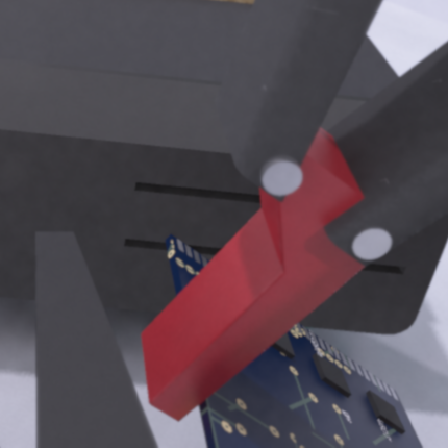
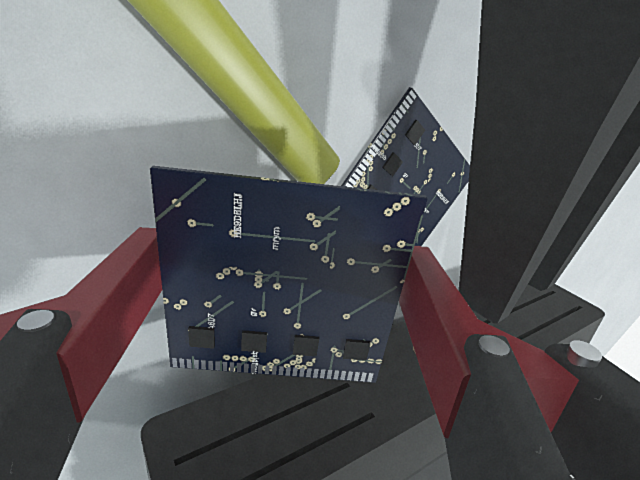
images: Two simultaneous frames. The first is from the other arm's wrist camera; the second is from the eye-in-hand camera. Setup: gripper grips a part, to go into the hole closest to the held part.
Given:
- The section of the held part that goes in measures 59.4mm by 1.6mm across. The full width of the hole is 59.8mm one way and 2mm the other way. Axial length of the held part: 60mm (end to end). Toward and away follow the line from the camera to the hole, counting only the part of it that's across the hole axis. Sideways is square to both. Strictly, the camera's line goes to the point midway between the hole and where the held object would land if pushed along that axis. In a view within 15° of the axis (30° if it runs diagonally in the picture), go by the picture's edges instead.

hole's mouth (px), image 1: [265, 256]
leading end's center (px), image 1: [284, 317]
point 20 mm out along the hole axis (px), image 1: [285, 317]
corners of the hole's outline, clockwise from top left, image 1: [128, 238], [403, 266], [400, 274], [126, 246]
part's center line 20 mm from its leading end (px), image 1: [310, 387]
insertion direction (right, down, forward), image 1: [0.02, -0.50, 0.86]
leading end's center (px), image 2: [275, 373]
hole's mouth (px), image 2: [272, 418]
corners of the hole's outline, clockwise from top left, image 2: [175, 459], [346, 382], [349, 386], [177, 465]
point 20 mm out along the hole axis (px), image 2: [274, 373]
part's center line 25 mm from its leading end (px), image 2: [281, 307]
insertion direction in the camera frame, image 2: [-0.09, 0.88, 0.47]
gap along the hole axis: 19.9 mm
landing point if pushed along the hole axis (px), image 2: [272, 418]
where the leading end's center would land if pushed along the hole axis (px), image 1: [264, 256]
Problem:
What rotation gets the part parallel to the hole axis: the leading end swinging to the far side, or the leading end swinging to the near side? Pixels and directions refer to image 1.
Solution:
near side
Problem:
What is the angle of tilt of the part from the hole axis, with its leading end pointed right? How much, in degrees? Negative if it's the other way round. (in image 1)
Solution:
-1
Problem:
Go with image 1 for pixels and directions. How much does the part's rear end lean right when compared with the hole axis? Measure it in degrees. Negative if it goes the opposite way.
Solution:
1
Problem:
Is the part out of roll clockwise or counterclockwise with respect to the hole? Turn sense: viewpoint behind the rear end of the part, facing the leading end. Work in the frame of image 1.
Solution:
clockwise
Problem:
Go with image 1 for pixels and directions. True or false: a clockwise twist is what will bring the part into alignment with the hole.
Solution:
False
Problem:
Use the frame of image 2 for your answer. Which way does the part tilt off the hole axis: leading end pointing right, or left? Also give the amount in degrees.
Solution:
1 degree left
